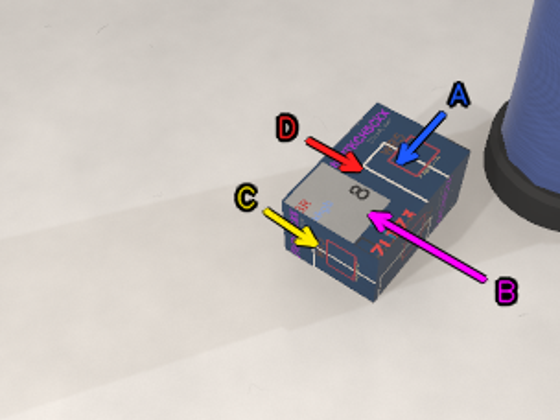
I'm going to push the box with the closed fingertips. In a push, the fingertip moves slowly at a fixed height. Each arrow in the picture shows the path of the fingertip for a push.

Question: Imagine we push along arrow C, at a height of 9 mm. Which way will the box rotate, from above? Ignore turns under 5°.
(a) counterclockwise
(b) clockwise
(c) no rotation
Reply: a

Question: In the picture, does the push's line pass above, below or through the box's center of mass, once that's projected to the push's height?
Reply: Below it

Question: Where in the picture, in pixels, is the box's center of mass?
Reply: [375, 201]

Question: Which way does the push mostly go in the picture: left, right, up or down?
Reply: right

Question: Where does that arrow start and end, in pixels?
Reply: From [266, 211] to [314, 243]
